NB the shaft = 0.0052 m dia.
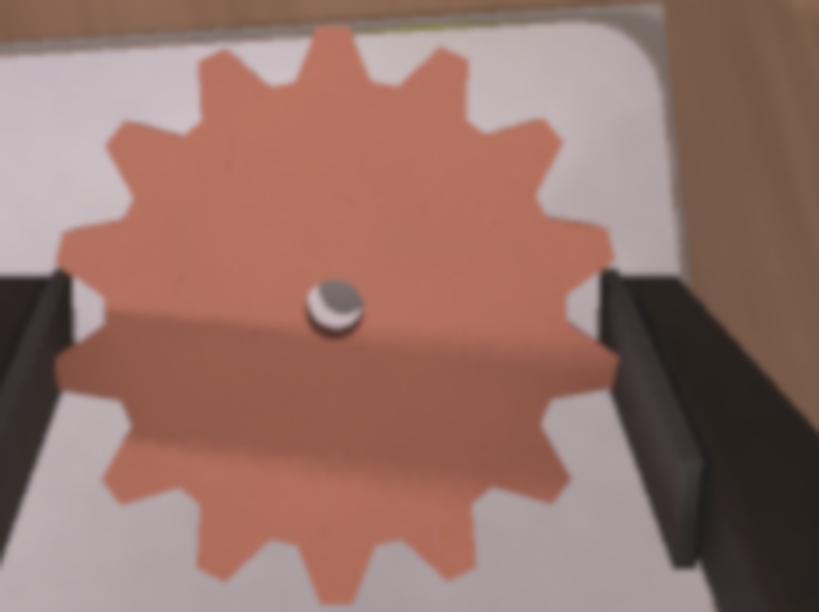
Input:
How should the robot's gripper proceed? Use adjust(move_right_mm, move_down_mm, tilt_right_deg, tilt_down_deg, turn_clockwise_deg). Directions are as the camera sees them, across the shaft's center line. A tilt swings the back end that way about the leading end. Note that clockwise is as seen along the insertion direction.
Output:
adjust(0.8, -0.9, 1, -4, 0)
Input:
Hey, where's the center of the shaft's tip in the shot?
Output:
(344, 288)
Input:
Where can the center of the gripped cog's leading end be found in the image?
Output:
(336, 298)
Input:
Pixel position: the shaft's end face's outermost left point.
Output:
(318, 288)
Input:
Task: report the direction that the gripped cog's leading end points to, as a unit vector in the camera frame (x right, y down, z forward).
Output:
[0.02, 0.10, 1.00]
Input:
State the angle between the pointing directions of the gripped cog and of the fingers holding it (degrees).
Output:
20.7°
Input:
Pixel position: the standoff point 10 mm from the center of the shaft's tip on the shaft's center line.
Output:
(344, 291)
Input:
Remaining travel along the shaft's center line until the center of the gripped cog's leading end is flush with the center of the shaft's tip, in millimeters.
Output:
Can't tell exactly from nearly end-on: roughly 0 to 12 mm. A look from the side would settle it.
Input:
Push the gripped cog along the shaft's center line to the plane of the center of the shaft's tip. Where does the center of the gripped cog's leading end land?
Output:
(336, 297)
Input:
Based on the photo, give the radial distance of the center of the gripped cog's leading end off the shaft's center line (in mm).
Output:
1 mm
